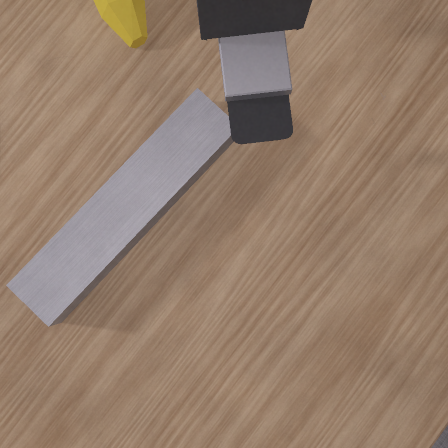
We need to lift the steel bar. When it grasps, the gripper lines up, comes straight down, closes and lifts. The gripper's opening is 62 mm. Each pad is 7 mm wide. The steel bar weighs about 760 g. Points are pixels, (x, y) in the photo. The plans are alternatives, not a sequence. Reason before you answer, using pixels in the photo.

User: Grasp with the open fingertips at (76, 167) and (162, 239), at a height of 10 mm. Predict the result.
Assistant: Way in: clear.
The fingers overlap it by 12 mm from their tips.
Width at the pads: 30 mm
Once gripped, the pads press on it head-on.
Weight: about 760 g
Center of mass: (128, 207), 1 mm horizontally from the middle of where it's gripped
The pads can hold that.
Answer: It's held firmly, and lifts cleanly.

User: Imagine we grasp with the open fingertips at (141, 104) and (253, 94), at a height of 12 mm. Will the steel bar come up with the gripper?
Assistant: Way in: clear.
The fingers overlap it by 10 mm from their tips.
They meet a corner or a slope.
That's too steep for friction to hold.
Answer: No
